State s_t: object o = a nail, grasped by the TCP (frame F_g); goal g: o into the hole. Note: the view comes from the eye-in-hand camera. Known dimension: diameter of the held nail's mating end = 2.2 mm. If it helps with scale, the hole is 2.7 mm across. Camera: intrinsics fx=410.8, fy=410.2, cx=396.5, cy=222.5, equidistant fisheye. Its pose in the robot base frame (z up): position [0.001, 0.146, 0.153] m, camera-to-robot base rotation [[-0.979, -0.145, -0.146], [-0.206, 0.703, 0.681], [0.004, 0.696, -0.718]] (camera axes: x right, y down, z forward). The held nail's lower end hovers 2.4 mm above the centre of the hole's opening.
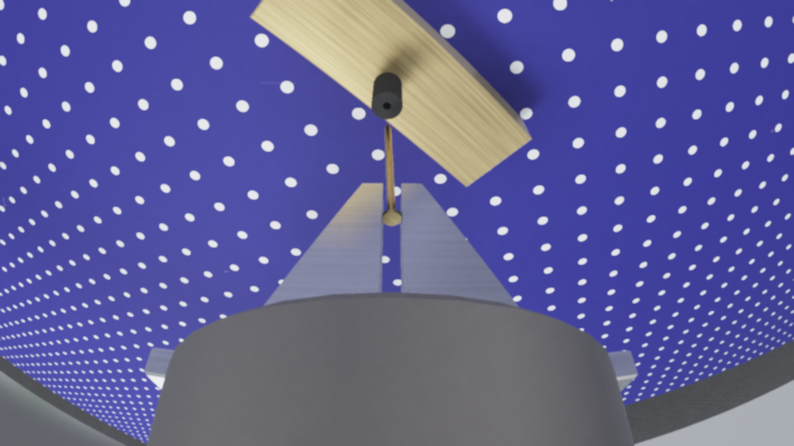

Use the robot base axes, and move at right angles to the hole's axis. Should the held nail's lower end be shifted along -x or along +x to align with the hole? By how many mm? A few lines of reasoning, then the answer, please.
Move right ≈ -0.4 mm, along [-0.99, -0.17, 0.00]
Move farther from the camera ≈ -5.3 mm, along [-0.17, 0.99, 0.00]
x: -0.4 × -0.99 + -5.3 × -0.17 = 1.3 mm
Answer: +x, 1.3 mm

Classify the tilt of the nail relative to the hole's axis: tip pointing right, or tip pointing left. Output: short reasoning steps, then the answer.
Tip at (387, 123)
30 mm back along its center line: (390, 181)
If it were straight, that would be at (385, 180)
The difference has a component of 4.3 px right
At about 3.72 px/mm, that's 4.3 / 3.72 = 1.2 mm
Its tail end leans asin(1.2 / 30) = 2° that way, so its tip points left
Answer: Left

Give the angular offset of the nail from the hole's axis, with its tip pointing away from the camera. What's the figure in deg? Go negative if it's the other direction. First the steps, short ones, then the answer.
If it were straight, the nail would be seen about 30° from end-on
It's seen about 31° from end-on
Its tail end leans 31 - 30 = 1° farther from the camera, so its tip points closer to the camera
Answer: -1

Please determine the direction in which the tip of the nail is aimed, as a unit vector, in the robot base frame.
[0.04, -0.01, -1.00]

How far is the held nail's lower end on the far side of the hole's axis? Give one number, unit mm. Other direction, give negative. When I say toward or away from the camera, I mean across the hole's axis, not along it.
5.3

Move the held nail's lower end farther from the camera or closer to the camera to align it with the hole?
Closer

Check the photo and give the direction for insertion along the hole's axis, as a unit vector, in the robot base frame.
[0.00, 0.00, -1.00]

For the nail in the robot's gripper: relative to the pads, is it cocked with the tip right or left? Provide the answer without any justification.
Left

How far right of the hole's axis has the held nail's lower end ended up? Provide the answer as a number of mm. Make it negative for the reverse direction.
0.4

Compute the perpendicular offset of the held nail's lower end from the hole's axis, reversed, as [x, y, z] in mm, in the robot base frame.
[1.3, -5.2, 0.0]

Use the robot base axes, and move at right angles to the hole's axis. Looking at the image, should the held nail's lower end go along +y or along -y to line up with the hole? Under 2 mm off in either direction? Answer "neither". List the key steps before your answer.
Move right ≈ -0.4 mm, along [-0.99, -0.17, 0.00]
Move farther from the camera ≈ -5.3 mm, along [-0.17, 0.99, 0.00]
y: -0.4 × -0.17 + -5.3 × 0.99 = -5.2 mm
Answer: -y

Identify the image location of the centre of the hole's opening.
(386, 106)

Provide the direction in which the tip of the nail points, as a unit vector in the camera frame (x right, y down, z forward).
[-0.04, -0.71, 0.71]

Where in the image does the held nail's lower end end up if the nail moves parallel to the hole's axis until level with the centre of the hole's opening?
(387, 120)
